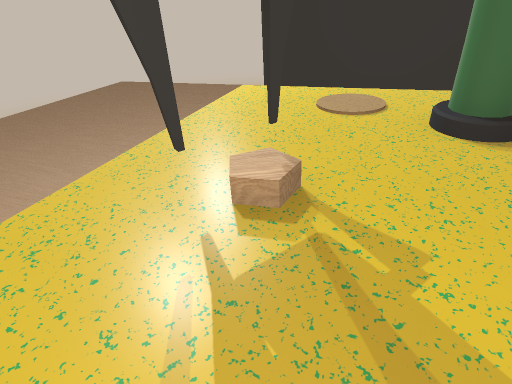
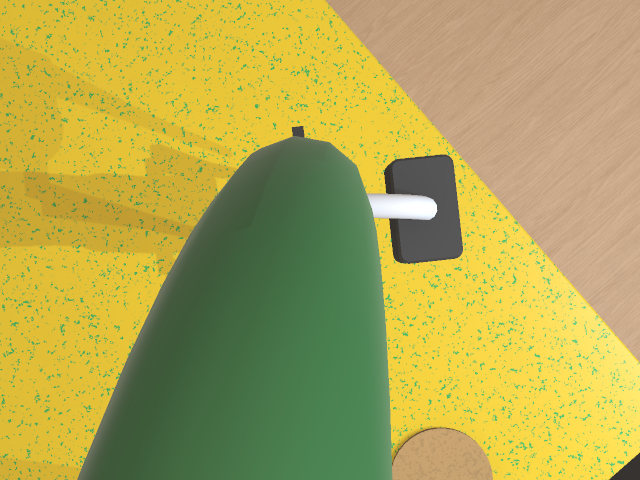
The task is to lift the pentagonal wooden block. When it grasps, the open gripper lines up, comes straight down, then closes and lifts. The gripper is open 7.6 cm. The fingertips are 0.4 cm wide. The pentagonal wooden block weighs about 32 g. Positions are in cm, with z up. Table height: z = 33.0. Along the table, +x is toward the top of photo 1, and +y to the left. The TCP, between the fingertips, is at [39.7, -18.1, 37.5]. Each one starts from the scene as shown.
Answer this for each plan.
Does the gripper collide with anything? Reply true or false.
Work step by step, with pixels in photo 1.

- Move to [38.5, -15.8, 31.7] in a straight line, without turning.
Path of the gripper's tip: [230, 135] to [208, 209]
Height above the table: 4.5 cm to -1.3 cm
After 2.4 cm, a finger hits the pentagonal wooden block at [259, 150].
Answer: true

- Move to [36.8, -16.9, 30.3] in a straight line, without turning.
Path of the gripper's tip: [230, 135] to [222, 234]
Height above the table: 4.5 cm to -2.7 cm
After 2.4 cm, a finger hits the pentagonal wooden block at [265, 152].
Answer: true

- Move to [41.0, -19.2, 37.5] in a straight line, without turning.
Path of the gripper's tip: [230, 135] to [246, 129]
Height above the table: 4.5 cm to 4.5 cm
Nothing is in the way.
Answer: false

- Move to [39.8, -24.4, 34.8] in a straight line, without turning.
Path of the gripper's tip: [230, 135] to [313, 163]
Height above the table: 4.5 cm to 1.8 cm
After 5.6 cm, a finger hits the pentagonal wooden block at [261, 174].
Answer: true
